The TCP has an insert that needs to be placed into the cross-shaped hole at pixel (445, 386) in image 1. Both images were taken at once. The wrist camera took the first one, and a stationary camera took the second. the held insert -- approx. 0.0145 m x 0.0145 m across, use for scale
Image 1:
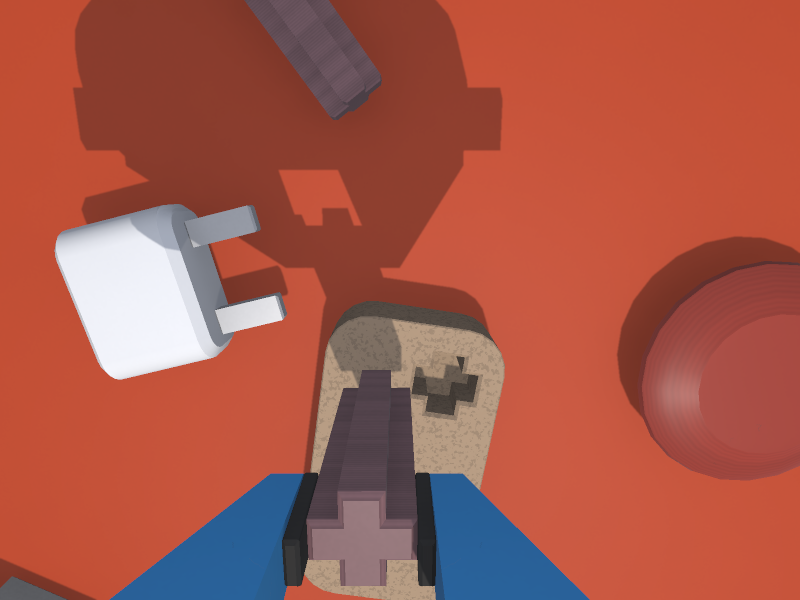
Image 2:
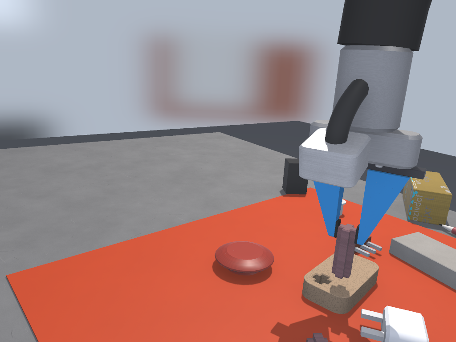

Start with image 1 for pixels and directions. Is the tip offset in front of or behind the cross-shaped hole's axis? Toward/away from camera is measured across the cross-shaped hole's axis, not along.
In front
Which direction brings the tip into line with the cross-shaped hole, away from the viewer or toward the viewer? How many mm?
Away, 2.7 mm
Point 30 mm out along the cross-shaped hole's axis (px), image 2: (326, 248)
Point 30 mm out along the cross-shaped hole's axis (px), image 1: (460, 452)
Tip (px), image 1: (377, 399)
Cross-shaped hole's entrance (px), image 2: (321, 278)
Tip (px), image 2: (340, 274)
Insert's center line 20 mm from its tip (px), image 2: (344, 253)
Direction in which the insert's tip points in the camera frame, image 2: [-0.05, 0.95, 0.29]
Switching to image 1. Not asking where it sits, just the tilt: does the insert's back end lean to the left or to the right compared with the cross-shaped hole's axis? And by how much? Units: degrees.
0°
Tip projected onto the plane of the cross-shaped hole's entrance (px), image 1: (379, 379)
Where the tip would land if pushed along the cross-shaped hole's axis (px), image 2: (339, 285)
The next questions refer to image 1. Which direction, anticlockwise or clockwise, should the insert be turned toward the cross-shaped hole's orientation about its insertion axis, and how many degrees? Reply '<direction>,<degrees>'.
clockwise,9
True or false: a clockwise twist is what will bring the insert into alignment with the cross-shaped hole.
True
